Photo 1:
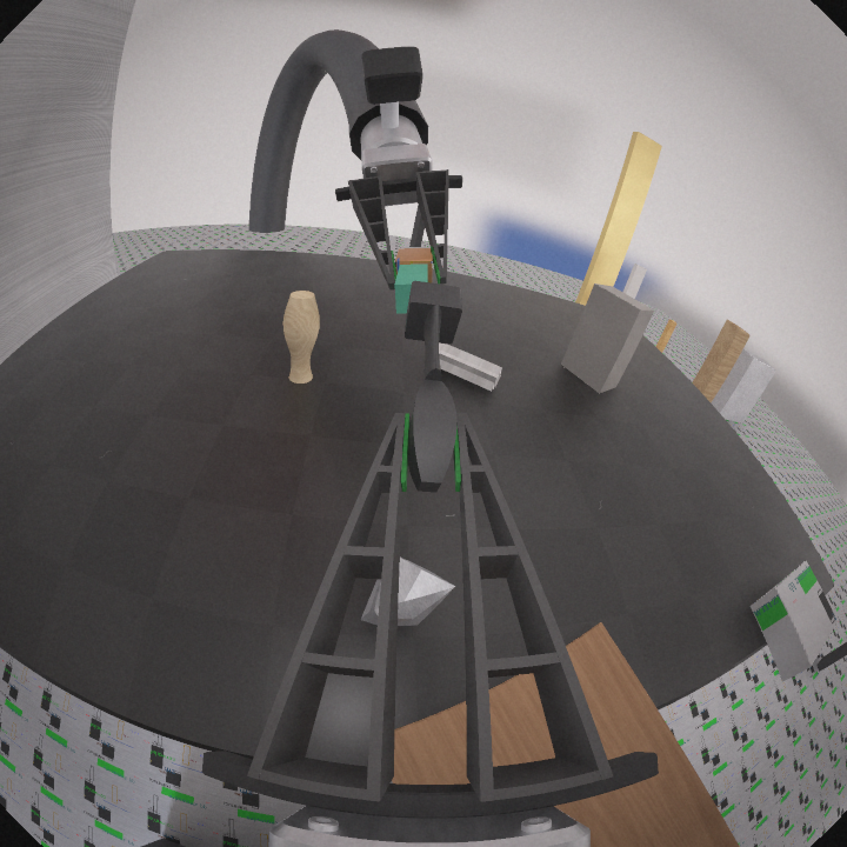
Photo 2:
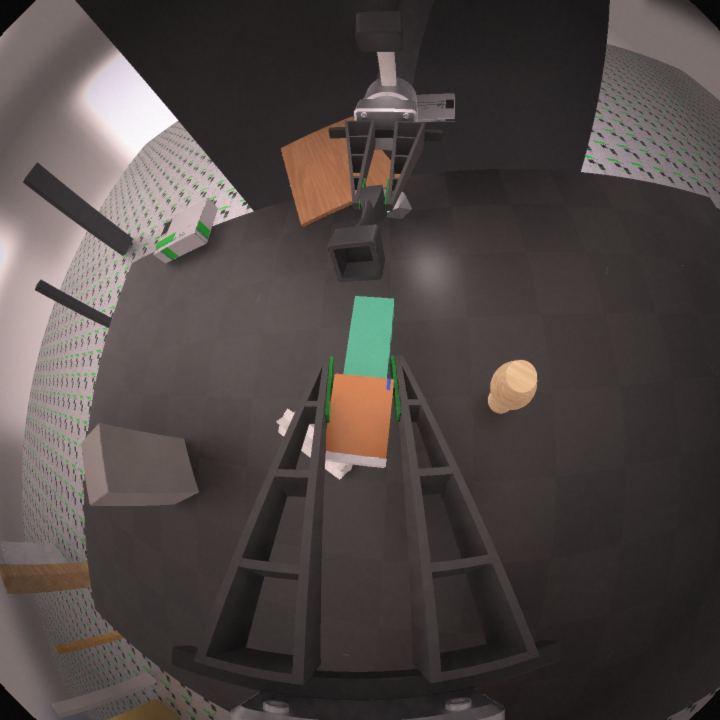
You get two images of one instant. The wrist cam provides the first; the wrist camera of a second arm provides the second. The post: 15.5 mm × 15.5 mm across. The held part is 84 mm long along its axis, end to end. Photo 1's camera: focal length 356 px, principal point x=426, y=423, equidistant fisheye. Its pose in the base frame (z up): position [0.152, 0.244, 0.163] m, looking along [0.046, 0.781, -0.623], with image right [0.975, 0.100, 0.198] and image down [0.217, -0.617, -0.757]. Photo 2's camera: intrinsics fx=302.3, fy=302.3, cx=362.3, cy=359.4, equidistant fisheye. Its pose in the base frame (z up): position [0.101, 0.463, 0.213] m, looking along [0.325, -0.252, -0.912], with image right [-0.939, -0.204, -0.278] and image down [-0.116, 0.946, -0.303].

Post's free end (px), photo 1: x=411, y=298
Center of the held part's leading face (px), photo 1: x=432, y=301
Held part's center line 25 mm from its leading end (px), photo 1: x=432, y=342
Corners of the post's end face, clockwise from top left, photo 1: x=394, y=284, x=427, y=284, x=427, y=312, x=396, y=313
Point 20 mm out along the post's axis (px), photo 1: x=409, y=316
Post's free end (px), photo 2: x=375, y=307
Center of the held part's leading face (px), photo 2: x=355, y=262
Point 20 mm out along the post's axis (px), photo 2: x=379, y=269
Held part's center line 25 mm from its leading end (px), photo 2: x=363, y=234
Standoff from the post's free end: 18.2 mm
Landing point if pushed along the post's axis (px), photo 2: x=349, y=297
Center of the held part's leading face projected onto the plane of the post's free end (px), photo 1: x=432, y=287
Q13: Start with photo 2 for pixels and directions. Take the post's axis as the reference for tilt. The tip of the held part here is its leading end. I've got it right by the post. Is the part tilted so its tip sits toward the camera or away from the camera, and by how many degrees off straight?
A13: Tip toward the camera, 16°
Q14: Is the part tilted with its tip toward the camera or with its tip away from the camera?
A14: It's tilted 16° with its tip toward the camera.
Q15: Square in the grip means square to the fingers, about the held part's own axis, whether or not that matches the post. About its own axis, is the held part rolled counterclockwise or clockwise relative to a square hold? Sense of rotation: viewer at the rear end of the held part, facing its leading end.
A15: Clockwise
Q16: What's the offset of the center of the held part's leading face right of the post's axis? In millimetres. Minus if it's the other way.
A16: -11.0
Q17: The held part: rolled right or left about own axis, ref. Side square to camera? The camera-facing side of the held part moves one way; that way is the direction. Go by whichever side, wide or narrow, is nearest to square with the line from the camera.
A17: Left
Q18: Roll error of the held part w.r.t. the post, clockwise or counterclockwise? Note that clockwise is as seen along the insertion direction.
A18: Clockwise
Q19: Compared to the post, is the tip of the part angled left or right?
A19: Left.
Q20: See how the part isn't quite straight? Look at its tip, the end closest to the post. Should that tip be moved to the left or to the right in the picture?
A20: Right
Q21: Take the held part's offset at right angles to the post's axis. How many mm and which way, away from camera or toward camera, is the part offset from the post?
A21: 4.5 mm toward the camera.
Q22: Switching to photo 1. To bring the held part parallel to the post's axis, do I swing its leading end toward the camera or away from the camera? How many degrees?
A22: Away, 16°
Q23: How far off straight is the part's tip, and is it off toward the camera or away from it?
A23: 16°, toward the camera
